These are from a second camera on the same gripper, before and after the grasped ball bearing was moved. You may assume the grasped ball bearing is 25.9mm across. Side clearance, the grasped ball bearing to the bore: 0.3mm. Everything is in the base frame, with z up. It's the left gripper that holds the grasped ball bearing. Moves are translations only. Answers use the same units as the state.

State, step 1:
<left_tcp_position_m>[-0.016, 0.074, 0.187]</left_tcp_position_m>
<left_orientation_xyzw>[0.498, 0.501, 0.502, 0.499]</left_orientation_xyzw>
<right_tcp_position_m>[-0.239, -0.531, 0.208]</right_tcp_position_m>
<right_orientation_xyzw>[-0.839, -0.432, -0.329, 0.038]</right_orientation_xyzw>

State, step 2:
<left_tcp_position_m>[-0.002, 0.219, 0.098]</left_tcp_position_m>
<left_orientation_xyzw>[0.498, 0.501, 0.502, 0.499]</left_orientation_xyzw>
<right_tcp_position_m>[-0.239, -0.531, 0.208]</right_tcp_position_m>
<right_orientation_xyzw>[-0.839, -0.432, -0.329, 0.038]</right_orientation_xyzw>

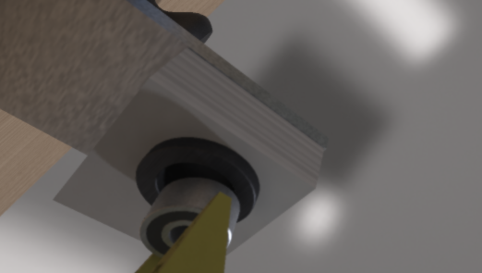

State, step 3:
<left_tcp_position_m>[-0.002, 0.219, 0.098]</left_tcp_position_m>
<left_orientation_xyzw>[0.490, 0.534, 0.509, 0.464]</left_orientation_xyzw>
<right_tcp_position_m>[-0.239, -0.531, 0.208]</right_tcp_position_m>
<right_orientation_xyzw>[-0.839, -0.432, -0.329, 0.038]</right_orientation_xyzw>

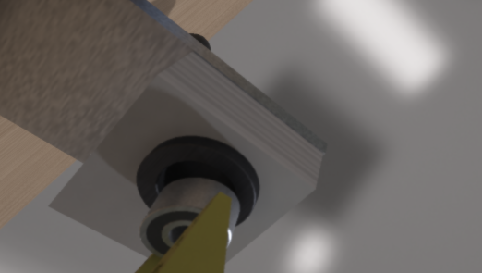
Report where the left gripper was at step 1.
[-0.016, 0.074, 0.187]
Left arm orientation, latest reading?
[0.490, 0.534, 0.509, 0.464]
